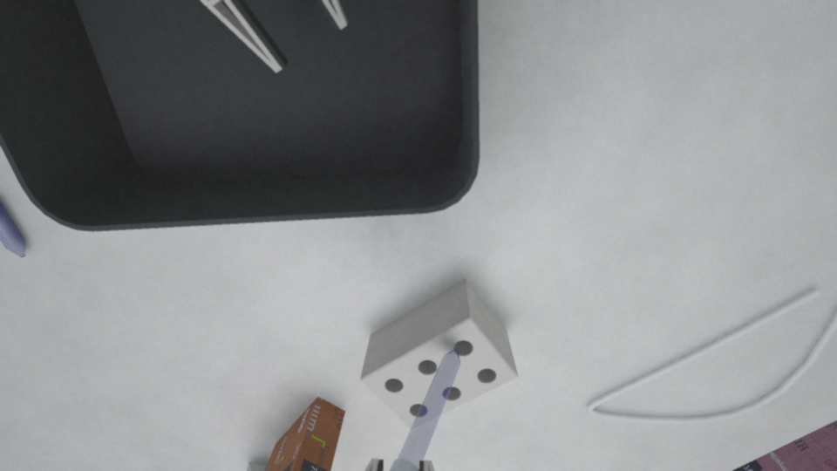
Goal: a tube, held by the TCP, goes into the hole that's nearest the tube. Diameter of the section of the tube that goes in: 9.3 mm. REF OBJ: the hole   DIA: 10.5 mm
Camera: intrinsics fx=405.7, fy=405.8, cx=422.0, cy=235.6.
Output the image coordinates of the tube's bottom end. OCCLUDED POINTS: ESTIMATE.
(456, 350)
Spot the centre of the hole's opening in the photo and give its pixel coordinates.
(463, 348)
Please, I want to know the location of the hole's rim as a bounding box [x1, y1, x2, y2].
[453, 340, 473, 356]
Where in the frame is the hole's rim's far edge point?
(463, 356)
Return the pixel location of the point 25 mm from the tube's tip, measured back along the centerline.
(442, 383)
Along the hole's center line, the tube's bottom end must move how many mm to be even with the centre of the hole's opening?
2 mm
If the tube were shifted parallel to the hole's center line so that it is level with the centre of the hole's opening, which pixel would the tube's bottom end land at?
(455, 348)
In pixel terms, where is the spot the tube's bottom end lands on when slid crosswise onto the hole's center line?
(463, 350)
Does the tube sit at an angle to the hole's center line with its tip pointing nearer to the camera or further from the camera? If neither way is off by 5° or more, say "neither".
neither
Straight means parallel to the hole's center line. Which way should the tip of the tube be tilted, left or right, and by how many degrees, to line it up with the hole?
Left, 17.8 degrees
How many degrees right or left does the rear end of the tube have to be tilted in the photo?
17.8° right.
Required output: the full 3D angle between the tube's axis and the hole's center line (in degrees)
18.0
